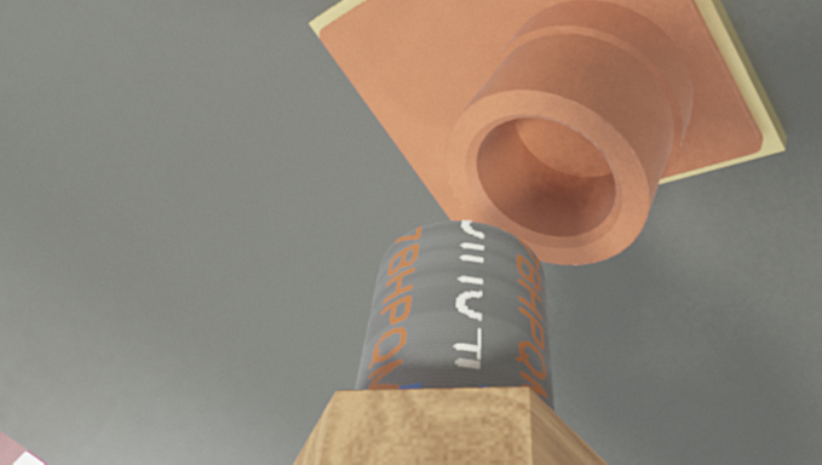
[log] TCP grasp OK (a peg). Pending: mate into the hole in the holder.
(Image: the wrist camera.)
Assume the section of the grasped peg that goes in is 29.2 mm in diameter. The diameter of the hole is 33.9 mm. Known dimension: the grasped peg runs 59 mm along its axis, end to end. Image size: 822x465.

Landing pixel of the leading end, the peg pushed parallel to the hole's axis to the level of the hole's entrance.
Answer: (542,147)
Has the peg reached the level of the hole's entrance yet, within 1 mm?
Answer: No
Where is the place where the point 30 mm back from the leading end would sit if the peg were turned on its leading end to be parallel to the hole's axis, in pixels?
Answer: (375,427)
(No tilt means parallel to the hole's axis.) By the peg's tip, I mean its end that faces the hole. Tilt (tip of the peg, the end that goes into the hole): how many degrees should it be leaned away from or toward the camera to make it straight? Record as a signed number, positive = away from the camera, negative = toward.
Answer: -9.3°
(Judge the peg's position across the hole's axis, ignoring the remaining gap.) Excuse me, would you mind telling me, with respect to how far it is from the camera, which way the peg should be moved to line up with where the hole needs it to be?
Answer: Farther from the camera
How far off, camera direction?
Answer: 10.0 mm too close to the camera.
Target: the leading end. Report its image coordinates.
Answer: (461,283)
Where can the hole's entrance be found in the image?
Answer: (540,185)
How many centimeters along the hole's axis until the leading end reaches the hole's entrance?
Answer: 4.35 cm
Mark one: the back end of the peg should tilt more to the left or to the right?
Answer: left
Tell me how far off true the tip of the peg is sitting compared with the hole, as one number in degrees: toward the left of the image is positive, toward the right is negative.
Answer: 19.6°
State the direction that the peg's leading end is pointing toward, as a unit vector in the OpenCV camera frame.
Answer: [0.04, -0.60, 0.80]
